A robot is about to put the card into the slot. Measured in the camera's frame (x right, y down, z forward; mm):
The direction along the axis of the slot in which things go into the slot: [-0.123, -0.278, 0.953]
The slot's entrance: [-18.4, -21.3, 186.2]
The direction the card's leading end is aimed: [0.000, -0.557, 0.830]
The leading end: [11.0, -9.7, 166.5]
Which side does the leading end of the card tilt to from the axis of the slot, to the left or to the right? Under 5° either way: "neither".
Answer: right

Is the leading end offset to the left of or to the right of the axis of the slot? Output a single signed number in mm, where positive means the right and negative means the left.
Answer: 26.5

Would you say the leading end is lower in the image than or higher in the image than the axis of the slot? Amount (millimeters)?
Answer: lower, 5.7 mm

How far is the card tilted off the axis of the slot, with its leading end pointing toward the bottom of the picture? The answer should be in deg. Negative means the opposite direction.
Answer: -18
